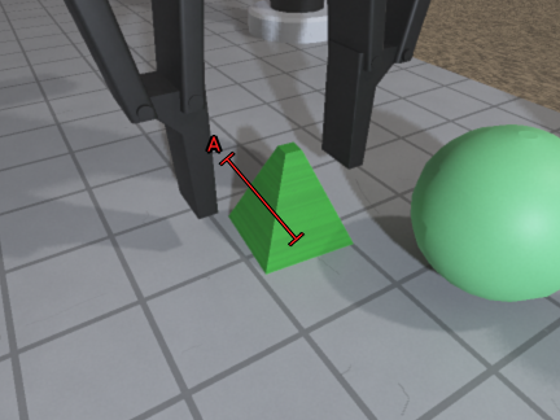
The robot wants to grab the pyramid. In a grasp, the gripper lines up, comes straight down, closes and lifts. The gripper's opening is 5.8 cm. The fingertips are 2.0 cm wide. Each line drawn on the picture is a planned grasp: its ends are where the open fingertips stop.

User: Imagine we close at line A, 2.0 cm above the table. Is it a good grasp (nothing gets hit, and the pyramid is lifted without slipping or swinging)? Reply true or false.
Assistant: true
